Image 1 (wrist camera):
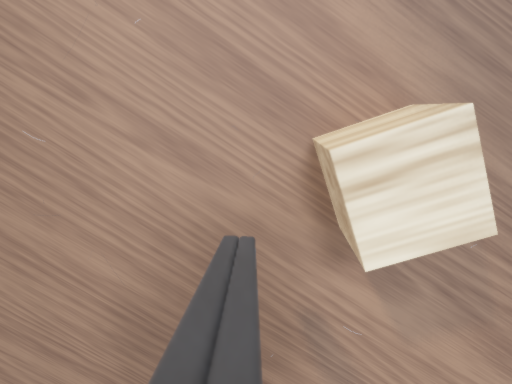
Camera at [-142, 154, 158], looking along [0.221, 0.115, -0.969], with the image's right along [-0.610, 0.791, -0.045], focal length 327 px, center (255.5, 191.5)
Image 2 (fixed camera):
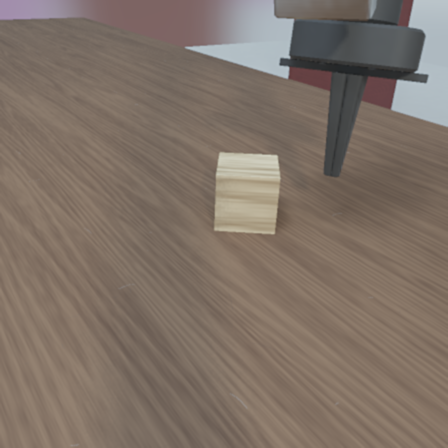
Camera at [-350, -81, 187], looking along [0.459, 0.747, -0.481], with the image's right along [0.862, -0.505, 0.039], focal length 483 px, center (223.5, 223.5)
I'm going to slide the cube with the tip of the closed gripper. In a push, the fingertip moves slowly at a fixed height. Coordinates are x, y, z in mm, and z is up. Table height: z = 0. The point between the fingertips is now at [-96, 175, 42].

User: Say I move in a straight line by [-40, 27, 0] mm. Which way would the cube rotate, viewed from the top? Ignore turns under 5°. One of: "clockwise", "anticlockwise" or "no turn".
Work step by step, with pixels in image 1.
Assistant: The push goes from [239, 241] to [364, 204].
In image 1, it goes mostly right.
The center of mass is at [390, 179]. Projected to the push's height, it's at [408, 189].
The push's line passes through the center of mass.
Pushing right, through the center of mass, slides it with almost no turn.
Answer: no turn

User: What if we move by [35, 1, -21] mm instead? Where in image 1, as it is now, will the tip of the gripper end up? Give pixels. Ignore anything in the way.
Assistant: [199, 279]
